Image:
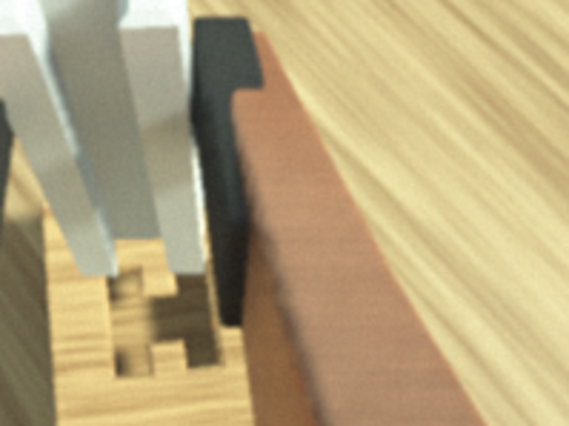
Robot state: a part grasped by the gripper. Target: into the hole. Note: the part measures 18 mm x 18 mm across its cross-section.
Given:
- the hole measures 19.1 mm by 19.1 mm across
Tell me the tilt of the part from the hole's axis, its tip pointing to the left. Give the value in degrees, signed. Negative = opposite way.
-6

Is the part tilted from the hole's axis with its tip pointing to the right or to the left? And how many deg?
Right, 6°

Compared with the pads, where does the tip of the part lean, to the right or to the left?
Right

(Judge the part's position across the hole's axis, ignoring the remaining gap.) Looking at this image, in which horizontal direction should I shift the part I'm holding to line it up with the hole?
To the right.

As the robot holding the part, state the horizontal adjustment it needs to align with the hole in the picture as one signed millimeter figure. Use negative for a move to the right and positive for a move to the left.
-5.4 mm

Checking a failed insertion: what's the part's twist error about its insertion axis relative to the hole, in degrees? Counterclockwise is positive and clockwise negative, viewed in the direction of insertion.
-6°

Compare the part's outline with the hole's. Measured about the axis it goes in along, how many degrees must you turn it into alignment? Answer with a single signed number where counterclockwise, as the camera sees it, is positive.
+6 degrees

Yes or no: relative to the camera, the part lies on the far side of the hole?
Yes

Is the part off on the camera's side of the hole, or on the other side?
the other side

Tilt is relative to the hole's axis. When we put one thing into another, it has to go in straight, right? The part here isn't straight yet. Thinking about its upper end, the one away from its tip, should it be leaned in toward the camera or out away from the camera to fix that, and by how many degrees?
Out away from the camera, 2 degrees.

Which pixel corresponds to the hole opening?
[161, 316]

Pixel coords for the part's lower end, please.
[142, 217]

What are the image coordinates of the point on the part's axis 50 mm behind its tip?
[105, 66]

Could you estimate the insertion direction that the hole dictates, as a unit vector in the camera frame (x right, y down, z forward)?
[-0.02, 0.53, 0.85]

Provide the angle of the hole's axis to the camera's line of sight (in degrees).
15°

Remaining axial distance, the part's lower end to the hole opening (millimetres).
41.7 mm

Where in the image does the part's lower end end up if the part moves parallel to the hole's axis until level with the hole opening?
[135, 295]

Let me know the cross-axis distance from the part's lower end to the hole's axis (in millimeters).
6.2 mm
